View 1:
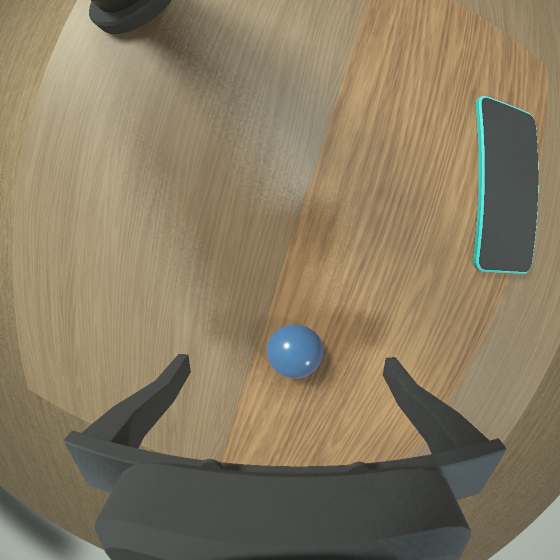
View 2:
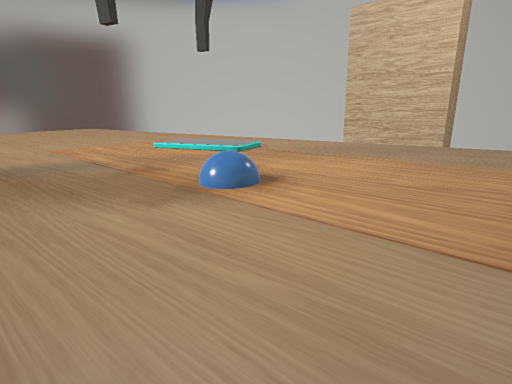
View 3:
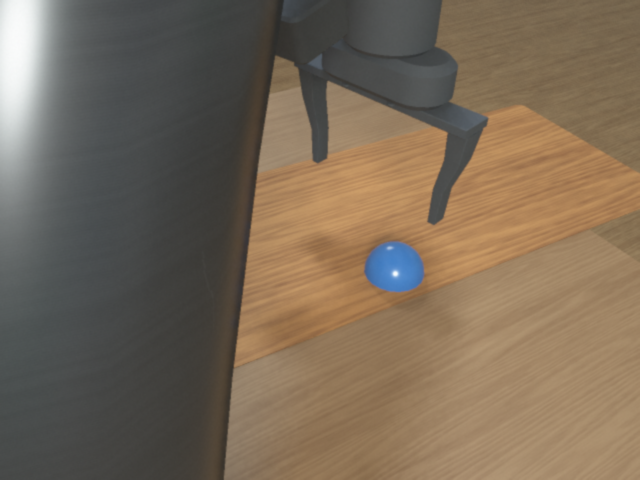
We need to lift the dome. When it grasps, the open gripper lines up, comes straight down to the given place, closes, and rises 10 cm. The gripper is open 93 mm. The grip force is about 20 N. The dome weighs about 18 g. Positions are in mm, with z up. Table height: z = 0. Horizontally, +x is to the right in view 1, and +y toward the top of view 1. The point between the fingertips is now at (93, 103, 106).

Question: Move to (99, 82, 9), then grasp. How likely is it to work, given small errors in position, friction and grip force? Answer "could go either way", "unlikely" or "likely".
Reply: unlikely

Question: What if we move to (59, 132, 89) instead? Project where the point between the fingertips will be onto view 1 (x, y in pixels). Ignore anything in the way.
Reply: (218, 297)

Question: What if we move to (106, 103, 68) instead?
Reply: (309, 334)

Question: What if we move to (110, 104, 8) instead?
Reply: (309, 301)

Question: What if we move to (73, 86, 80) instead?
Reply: (250, 369)

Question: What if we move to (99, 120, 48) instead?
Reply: (296, 296)

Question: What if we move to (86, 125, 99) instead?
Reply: (270, 320)

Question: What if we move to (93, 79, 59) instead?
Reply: (287, 362)

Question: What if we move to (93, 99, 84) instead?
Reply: (287, 354)
